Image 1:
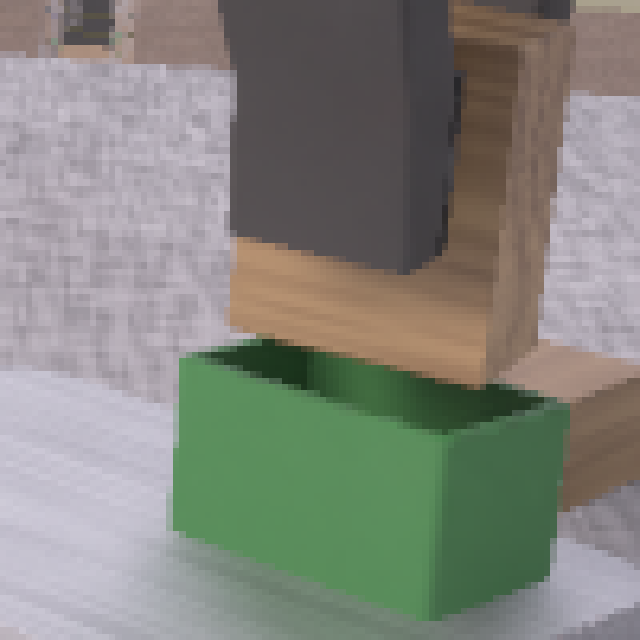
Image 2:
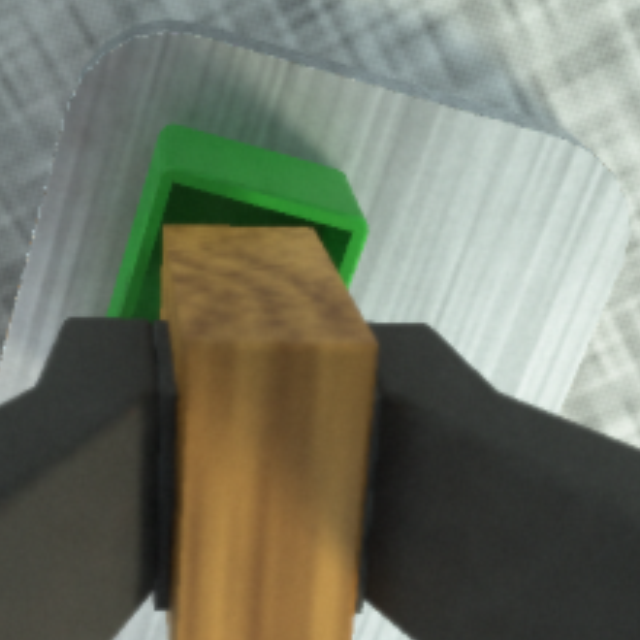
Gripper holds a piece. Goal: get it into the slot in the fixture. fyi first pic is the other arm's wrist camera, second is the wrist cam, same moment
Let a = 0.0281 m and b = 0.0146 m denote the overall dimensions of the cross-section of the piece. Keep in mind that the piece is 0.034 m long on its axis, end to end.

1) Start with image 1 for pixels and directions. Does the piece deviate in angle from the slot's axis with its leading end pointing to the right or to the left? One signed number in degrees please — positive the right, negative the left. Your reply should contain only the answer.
-0.7

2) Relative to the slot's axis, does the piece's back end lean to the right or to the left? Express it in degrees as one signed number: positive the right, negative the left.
0.7

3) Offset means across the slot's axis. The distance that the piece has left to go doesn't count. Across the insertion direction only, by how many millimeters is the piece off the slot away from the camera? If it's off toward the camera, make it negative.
-1.5 mm

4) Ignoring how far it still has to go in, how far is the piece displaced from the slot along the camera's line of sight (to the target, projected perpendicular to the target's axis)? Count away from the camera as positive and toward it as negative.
-1.5 mm

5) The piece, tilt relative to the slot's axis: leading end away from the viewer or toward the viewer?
Away

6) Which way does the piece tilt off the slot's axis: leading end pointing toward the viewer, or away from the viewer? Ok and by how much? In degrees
Away, 3.5°

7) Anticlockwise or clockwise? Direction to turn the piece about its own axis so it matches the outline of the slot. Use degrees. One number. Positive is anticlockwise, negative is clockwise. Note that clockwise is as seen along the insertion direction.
-14.1

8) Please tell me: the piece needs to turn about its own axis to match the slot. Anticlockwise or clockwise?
Clockwise
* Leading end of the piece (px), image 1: (381, 341)
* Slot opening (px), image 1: (374, 378)
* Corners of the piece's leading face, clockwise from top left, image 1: (232, 329), (291, 297), (529, 354), (478, 390)
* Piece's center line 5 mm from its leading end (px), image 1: (386, 295)
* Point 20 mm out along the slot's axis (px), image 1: (393, 189)
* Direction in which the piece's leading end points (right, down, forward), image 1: [-0.10, 0.92, 0.37]
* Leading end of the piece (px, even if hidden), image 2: (230, 359)
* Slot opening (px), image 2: (216, 351)
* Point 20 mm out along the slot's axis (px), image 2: (222, 433)
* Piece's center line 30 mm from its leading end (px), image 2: (264, 489)
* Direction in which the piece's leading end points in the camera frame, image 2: [-0.01, -0.32, 0.95]
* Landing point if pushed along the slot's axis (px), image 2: (229, 343)
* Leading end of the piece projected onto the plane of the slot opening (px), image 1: (377, 383)
